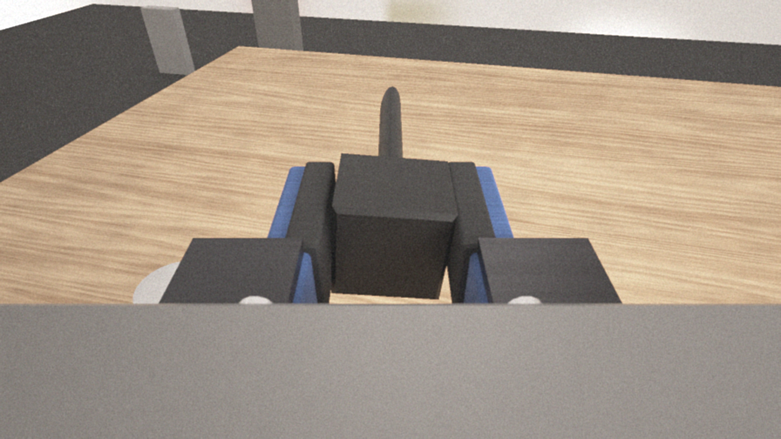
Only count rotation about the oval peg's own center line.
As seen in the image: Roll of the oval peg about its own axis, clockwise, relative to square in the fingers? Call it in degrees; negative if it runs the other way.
5

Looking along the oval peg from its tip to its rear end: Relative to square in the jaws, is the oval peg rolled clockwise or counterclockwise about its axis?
counterclockwise

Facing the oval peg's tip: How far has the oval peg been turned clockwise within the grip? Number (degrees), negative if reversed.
-5

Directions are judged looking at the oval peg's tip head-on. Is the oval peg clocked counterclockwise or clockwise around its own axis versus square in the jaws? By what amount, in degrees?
counterclockwise, 5 degrees
